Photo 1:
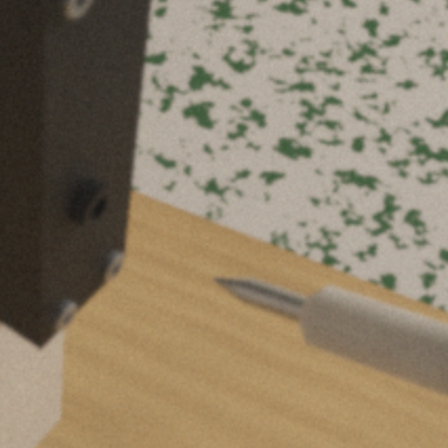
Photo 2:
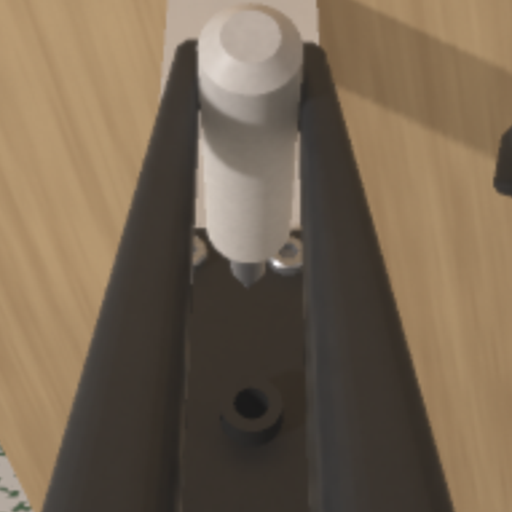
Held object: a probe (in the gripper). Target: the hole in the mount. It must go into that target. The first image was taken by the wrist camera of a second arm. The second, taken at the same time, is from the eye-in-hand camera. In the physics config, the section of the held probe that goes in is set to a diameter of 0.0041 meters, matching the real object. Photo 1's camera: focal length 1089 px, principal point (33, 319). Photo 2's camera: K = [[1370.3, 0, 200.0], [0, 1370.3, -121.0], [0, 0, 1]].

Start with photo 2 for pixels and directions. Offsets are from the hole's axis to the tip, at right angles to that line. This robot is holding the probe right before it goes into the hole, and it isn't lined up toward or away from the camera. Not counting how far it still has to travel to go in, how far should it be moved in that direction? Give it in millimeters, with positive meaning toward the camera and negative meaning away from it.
+1.1 mm
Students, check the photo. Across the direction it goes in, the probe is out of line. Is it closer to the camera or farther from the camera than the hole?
Farther
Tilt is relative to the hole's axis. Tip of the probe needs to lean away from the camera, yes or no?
No
